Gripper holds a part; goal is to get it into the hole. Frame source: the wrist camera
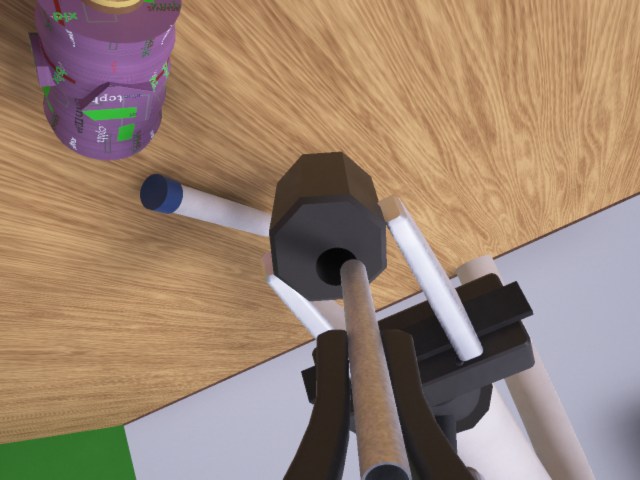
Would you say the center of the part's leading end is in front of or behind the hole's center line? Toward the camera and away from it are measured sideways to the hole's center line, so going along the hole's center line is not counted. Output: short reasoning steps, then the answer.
Tip at [353, 271], hole at [336, 266]
Gap along the axis ≈ 6.5 mm
Pushed straight in, it lands at [351, 261]
Its miss has a component of 3.7 px toward the viewer
Scale that way ≈ 3.02 px/mm
Offset = 3.7 / 3.02 = 1.2 mm
So: in front
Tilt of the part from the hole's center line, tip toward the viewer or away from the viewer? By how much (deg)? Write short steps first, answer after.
Tip at [353, 271]
50 mm back along its center line: [366, 357]
If it were straight, that would be at [369, 381]
The difference has a component of 24.0 px toward the viewer
At about 4.01 px/mm, that's 24.0 / 4.01 = 6.0 mm
Its rear end leans asin(6.0 / 50) = 7° that way, so its tip points away from the viewer
So: 7 deg away
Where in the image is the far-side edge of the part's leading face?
[354, 283]
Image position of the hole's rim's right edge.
[358, 264]
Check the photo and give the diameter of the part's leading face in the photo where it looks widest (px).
26
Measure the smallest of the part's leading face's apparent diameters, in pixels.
24
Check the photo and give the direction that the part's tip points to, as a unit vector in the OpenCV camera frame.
[0.00, -0.29, 0.96]
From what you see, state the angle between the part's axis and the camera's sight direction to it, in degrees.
21
